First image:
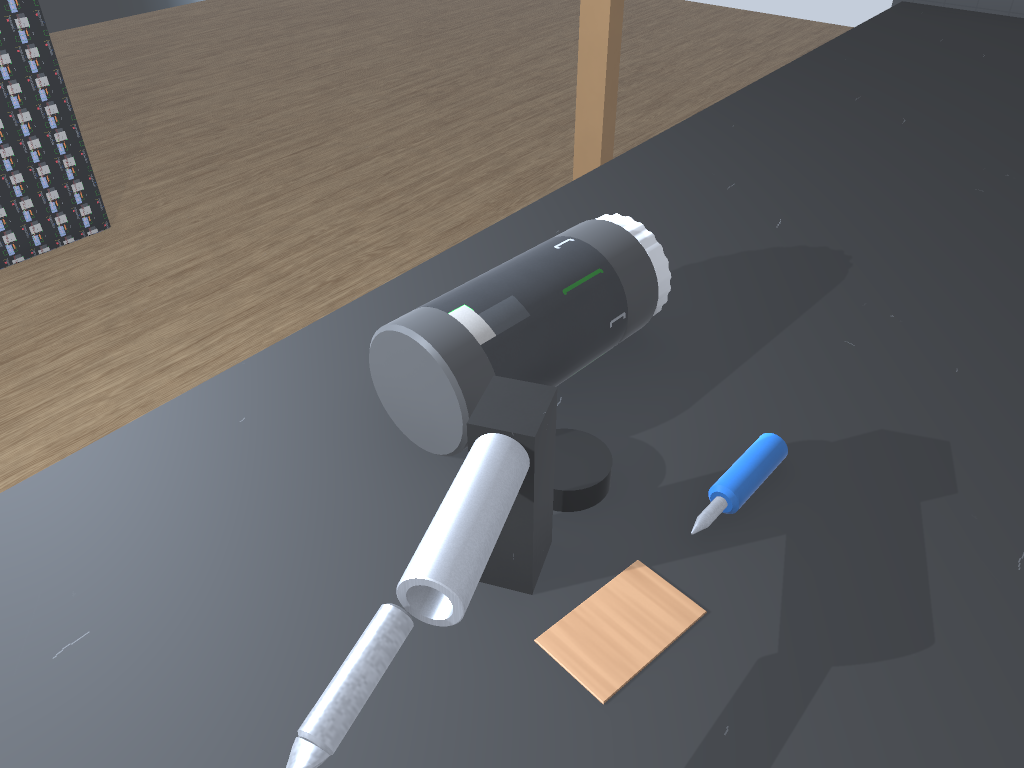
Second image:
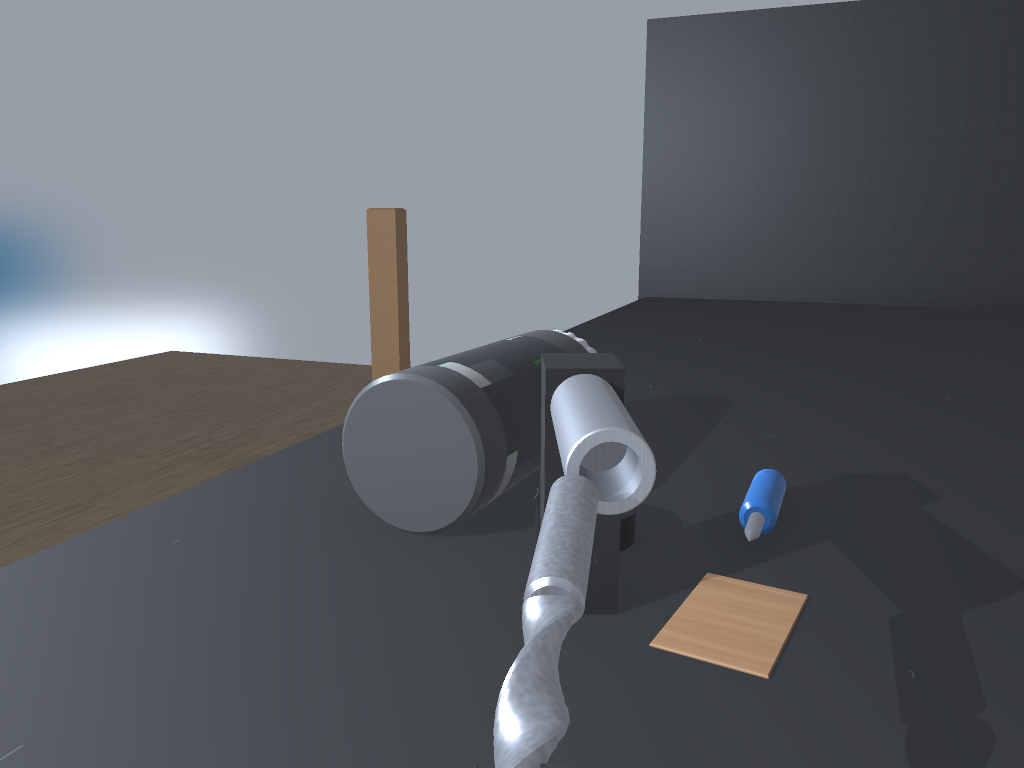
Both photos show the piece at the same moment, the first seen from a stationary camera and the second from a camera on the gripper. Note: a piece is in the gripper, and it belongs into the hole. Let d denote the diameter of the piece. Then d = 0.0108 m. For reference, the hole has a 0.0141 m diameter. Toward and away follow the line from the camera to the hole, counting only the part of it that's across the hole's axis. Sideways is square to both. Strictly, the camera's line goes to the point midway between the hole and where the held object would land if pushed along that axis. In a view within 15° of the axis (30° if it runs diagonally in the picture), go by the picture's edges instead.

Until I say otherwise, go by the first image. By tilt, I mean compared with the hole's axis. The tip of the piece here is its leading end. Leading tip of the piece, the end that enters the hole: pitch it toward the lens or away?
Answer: Away
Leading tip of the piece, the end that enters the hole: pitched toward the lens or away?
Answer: Toward the lens
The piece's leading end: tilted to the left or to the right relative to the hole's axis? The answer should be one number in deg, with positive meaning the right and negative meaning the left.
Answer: 5.6
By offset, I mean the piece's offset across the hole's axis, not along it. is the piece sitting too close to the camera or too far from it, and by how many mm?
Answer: too far from the camera, 6.7 mm
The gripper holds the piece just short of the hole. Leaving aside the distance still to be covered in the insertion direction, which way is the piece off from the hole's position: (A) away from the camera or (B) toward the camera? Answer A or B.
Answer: A
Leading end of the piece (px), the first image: [399, 613]
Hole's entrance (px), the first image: [429, 602]
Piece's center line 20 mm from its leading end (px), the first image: [359, 674]
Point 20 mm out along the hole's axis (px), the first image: [400, 662]
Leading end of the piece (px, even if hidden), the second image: [574, 494]
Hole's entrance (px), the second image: [610, 472]
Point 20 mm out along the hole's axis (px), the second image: [623, 503]
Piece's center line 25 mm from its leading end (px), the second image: [562, 556]
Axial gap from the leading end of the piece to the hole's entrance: 2.9 mm
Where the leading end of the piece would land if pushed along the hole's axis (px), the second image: [573, 489]
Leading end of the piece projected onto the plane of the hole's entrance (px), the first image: [403, 604]
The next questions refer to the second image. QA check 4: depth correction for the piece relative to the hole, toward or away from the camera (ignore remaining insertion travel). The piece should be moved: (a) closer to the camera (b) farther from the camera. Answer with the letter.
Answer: a
